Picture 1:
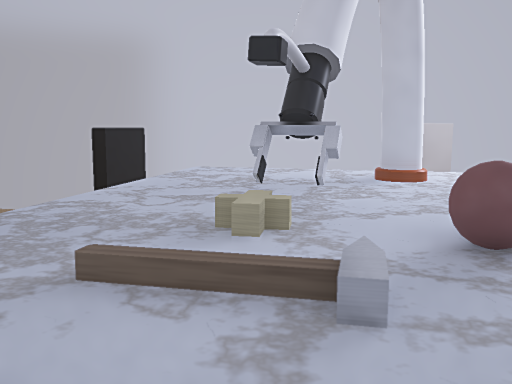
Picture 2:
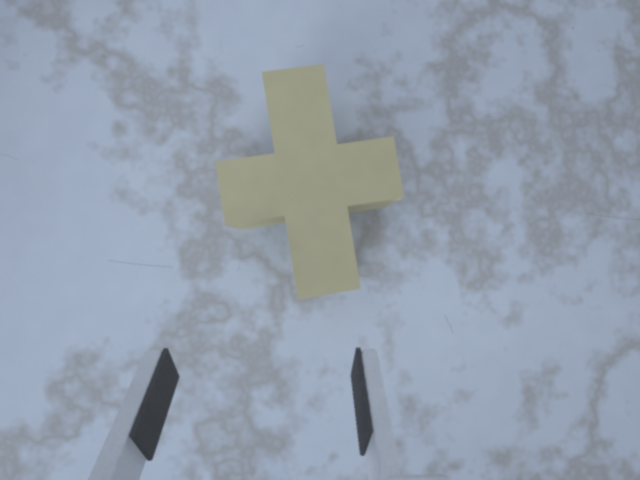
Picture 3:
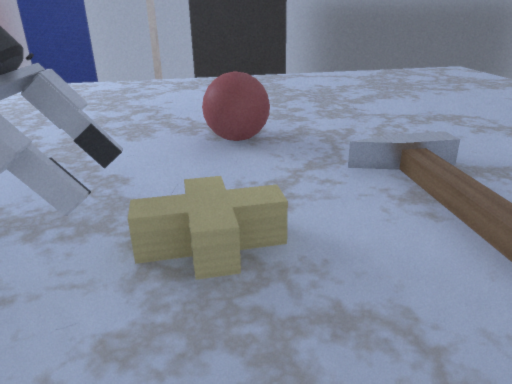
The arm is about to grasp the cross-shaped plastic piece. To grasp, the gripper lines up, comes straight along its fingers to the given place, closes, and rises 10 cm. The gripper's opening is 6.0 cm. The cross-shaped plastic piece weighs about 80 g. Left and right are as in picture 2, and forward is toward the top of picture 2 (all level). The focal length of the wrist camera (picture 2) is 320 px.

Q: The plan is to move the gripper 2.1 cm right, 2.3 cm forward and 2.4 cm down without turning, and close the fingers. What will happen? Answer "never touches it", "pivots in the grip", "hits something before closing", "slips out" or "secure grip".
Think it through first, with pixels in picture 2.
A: Open fingertips: [250, 285] and [392, 286]
Their height above the table: 1.3 cm
Way in: clear.
The fingers overlap it by 1.3 cm from their tips.
Width at the pads: 2.4 cm
Once gripped, the pads press on it about 5° from head-on.
Weight: about 80 g
Center of mass: [310, 187]
The pads can hold that.
Answer: secure grip
